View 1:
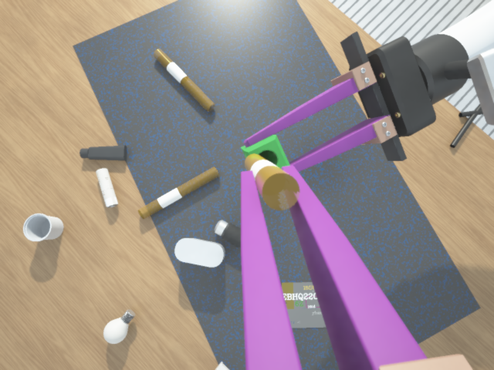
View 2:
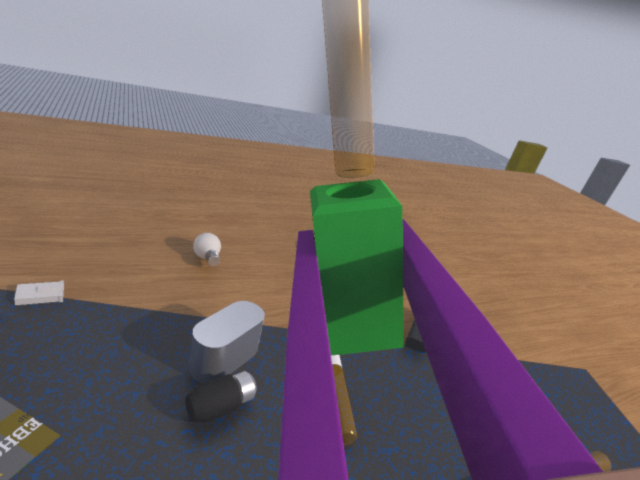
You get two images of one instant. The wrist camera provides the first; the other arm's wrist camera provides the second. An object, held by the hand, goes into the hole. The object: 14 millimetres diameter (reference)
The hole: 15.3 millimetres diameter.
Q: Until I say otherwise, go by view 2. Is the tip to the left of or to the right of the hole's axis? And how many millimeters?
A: right, 1.7 mm
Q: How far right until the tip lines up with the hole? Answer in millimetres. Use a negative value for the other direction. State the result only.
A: -1.7
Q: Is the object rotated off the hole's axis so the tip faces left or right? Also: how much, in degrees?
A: 0.0°
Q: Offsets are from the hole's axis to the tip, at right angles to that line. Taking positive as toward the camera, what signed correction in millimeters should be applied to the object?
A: +10.1 mm
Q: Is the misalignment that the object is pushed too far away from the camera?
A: Yes
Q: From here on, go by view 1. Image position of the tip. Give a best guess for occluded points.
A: (254, 163)
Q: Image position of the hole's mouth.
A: (267, 160)
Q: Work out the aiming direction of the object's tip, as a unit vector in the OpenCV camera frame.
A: [-0.06, -0.17, 0.98]
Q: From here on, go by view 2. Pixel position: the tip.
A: (354, 173)
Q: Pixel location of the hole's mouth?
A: (350, 190)
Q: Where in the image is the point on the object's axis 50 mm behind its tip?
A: (345, 13)
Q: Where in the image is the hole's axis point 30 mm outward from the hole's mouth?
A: (344, 96)
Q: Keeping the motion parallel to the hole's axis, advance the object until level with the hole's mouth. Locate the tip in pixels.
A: (355, 181)
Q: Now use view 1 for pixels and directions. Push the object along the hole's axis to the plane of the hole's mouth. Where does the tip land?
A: (253, 163)
